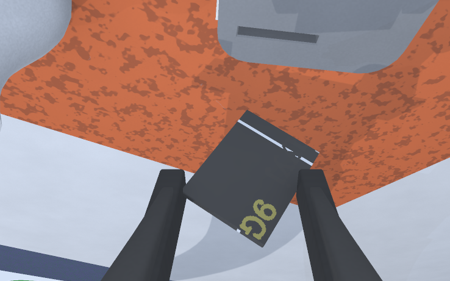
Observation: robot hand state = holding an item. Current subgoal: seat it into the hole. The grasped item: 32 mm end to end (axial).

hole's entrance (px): (278, 35)
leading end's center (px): (282, 132)
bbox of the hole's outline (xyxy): [237, 27, 319, 44]
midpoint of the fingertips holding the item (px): (241, 183)
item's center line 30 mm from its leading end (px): (225, 212)
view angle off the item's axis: 53 deg
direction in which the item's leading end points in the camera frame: [0.52, -0.70, 0.50]
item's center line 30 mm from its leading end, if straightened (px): (289, 233)
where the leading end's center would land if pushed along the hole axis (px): (276, 59)
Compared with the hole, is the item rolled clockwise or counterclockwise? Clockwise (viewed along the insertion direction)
clockwise
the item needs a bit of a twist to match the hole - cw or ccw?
ccw
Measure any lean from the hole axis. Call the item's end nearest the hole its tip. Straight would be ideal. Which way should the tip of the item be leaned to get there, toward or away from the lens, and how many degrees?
Toward the lens, 9°
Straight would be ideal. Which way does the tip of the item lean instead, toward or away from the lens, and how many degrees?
Away from the lens, 9°
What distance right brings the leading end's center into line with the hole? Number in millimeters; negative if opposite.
1.2
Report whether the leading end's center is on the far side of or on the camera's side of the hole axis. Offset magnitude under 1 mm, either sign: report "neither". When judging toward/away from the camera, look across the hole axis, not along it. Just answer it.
far side
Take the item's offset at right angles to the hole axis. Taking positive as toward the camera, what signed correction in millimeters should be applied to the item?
+9.5 mm
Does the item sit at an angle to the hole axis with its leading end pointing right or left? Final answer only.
right
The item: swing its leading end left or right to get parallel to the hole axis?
left
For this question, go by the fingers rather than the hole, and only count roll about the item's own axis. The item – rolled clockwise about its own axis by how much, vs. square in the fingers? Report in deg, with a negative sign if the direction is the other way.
10
